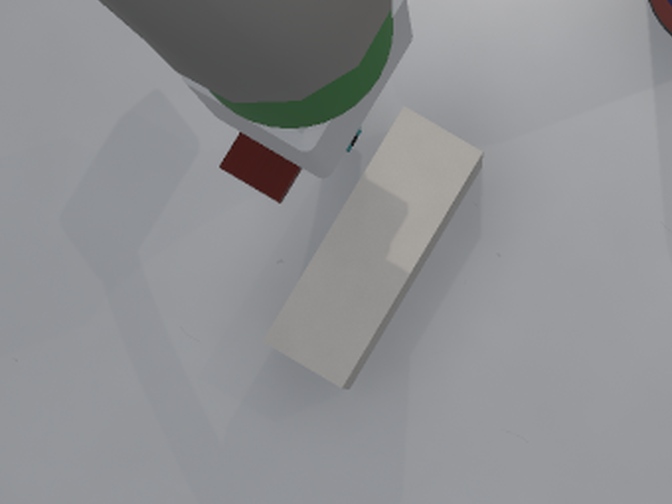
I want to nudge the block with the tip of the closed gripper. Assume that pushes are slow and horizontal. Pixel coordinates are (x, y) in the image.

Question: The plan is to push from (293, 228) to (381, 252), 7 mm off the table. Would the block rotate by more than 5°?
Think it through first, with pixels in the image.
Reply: In the image, it goes mostly right.
The center of mass is at (376, 250).
The push's line passes through the center of mass.
Pushing right, through the center of mass, slides it with almost no turn.
Answer: No
